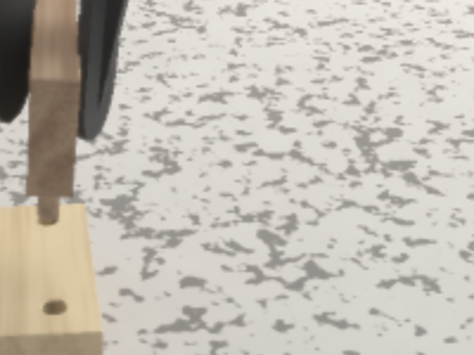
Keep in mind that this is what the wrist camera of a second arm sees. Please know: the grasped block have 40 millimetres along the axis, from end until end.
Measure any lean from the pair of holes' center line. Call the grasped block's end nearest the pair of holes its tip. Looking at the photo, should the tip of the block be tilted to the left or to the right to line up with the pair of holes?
To the right.
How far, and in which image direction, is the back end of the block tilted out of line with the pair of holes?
3.4° to the right
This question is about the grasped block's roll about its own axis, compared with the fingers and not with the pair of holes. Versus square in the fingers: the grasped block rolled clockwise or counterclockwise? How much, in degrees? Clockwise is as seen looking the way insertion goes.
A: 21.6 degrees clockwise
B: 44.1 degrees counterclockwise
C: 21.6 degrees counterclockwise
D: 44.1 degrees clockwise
C
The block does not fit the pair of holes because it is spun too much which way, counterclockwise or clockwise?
clockwise
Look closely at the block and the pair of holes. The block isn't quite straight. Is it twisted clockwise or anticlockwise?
clockwise
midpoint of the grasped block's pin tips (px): [48, 173]
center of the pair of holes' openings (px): [50, 260]
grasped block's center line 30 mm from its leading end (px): [53, 67]
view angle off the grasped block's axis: 62.2 degrees
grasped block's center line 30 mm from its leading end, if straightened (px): [46, 67]
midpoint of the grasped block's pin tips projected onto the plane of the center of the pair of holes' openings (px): [50, 259]
